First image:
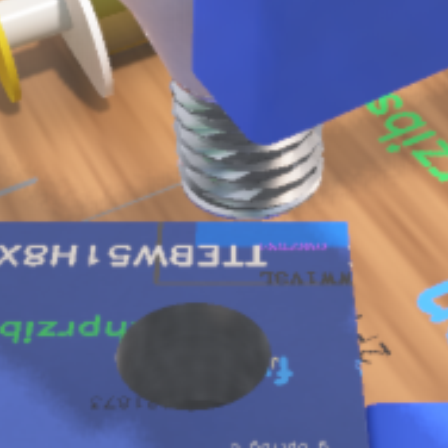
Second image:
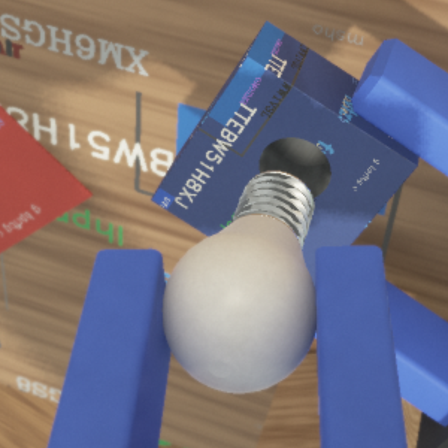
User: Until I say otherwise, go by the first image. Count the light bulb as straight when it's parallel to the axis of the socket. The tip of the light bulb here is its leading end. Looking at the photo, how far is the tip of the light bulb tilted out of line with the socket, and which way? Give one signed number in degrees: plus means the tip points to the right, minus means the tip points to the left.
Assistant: 3°

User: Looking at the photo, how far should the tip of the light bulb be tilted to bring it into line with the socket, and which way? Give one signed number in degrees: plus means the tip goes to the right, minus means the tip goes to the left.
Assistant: -3°

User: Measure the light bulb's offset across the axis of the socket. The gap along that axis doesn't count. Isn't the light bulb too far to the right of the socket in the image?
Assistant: Yes

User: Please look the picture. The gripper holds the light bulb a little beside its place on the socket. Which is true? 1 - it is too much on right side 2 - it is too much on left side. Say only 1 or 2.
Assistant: 1

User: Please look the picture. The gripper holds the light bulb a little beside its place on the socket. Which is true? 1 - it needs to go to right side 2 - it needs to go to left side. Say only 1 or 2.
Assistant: 2

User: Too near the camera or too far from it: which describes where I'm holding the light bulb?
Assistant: Too far from it.

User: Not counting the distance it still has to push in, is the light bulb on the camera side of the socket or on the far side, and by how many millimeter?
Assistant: On the far side, 2 mm.
